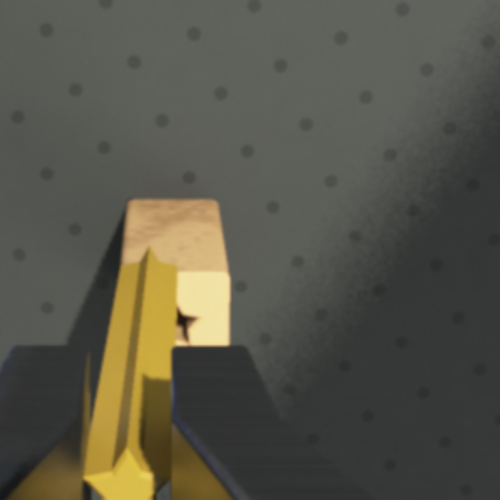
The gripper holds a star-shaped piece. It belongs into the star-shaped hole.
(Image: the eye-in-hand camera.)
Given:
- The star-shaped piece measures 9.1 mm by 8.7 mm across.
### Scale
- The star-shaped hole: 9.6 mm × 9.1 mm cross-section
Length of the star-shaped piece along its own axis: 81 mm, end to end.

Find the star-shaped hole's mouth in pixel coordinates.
(174, 326)
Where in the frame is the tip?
(149, 273)
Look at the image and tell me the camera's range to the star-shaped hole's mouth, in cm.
25.1 cm
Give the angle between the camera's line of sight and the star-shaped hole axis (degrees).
21°
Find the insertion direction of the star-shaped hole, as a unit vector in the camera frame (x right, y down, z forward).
[0.00, -0.33, 0.95]
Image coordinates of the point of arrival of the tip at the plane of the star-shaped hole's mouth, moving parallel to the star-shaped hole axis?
(151, 210)
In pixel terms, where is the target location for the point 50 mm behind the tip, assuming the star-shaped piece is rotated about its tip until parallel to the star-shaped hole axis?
(145, 399)
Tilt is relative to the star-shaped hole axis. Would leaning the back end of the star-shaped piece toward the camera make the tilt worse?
Yes
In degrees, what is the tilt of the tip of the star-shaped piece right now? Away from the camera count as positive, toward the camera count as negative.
+2°
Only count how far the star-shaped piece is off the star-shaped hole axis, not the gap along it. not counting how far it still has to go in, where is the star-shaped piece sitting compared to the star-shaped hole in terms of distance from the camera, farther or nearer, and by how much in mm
nearer, 23 mm
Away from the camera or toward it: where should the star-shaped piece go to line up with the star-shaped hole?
Away from it
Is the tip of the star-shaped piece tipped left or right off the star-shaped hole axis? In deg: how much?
right, 1°
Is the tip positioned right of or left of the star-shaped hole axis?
left
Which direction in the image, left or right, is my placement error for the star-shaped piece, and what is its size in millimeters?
Left, 4 mm
